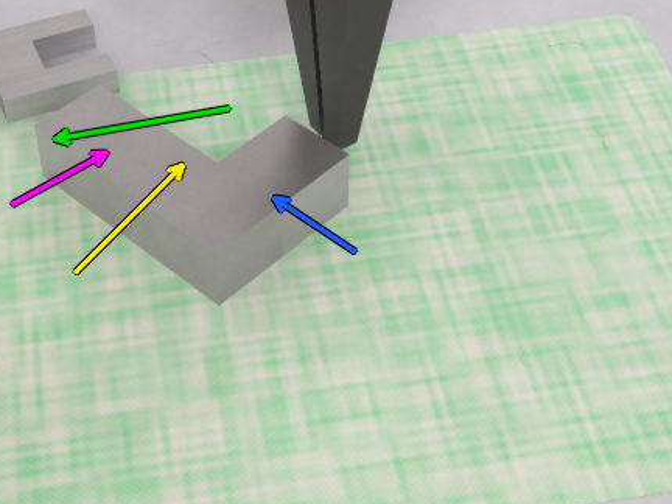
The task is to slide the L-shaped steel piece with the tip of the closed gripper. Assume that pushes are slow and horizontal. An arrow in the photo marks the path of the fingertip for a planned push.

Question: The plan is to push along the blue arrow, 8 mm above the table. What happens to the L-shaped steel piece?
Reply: It slides, and turns counterclockwise by about 15° (seen from above).
